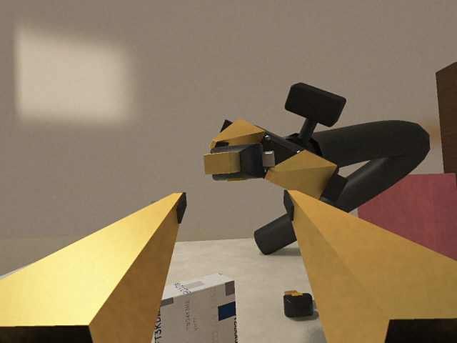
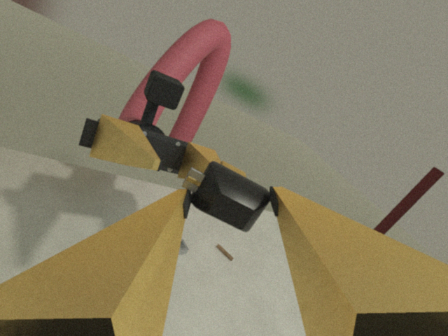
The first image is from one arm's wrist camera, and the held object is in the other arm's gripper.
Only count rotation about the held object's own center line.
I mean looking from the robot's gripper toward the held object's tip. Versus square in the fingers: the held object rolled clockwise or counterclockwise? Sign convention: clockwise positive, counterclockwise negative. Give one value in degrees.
31.2

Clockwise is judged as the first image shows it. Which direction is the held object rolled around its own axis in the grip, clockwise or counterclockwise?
Counterclockwise

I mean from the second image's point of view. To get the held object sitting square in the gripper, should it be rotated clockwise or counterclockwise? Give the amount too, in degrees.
Counterclockwise, 31.2°

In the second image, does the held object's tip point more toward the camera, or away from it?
Away
